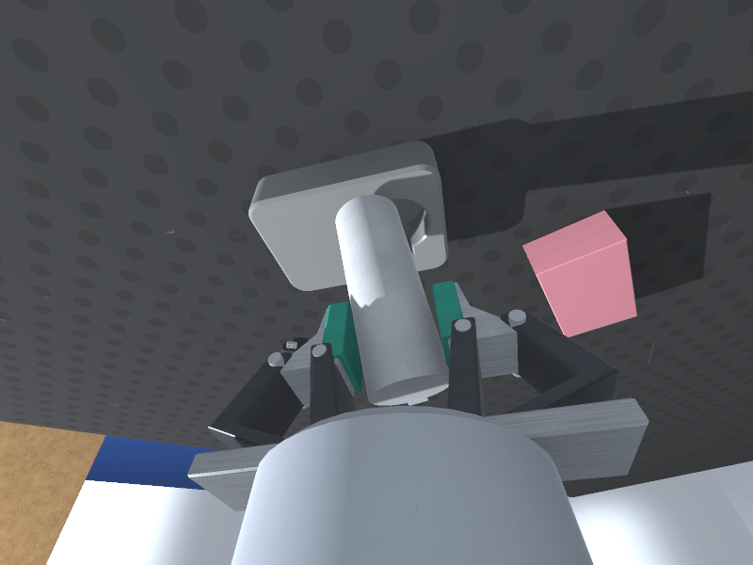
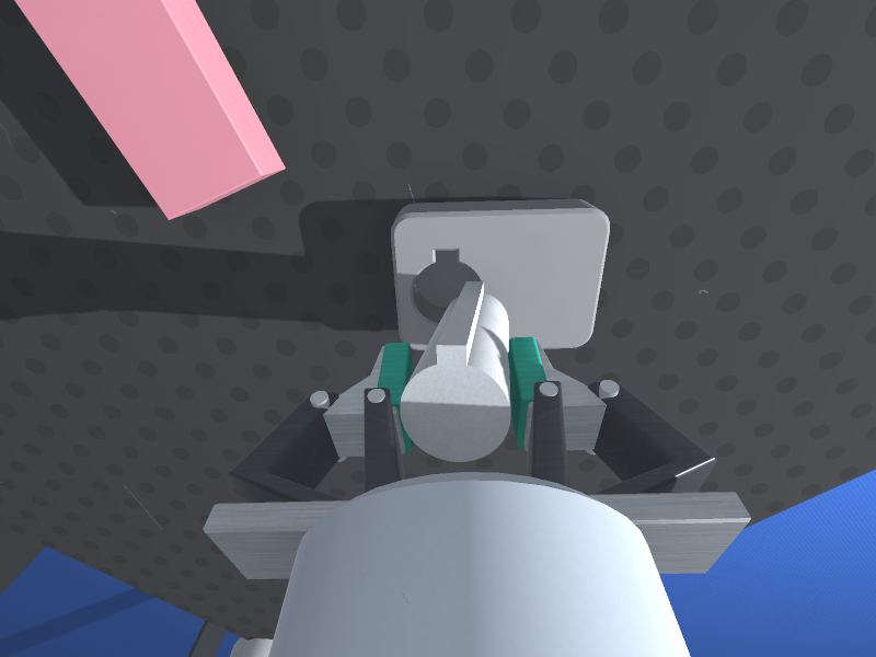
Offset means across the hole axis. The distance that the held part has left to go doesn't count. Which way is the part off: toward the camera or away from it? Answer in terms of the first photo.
Toward the camera, 9.7 mm.
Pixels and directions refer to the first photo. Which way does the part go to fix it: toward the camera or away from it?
Away from the camera, 9.7 mm.
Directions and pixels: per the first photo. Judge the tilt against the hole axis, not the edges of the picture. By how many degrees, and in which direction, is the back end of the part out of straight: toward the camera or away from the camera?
8°, away from the camera
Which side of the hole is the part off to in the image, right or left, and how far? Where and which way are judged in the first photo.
Left, 14.0 mm
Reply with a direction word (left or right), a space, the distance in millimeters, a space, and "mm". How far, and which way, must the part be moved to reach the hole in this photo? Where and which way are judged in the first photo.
right 14.0 mm
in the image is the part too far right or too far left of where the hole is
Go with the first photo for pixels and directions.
too far left
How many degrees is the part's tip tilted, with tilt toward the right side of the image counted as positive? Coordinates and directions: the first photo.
-9°
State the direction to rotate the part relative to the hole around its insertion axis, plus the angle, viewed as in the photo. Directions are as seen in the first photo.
clockwise, 2°
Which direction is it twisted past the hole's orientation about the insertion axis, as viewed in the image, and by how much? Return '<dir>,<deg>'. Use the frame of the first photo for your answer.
counterclockwise,2
